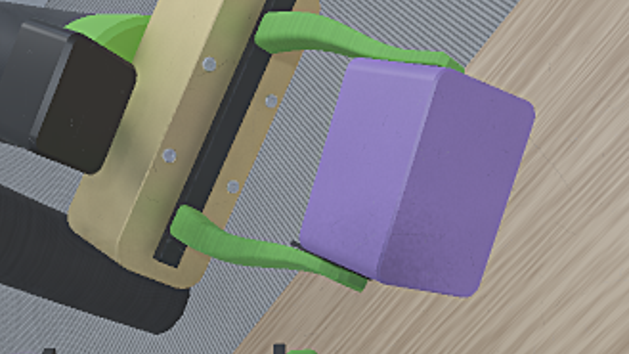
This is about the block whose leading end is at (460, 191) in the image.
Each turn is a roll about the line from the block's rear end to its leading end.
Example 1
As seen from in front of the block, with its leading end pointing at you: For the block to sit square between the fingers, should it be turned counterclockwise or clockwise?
Clockwise
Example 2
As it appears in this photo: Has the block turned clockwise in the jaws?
No
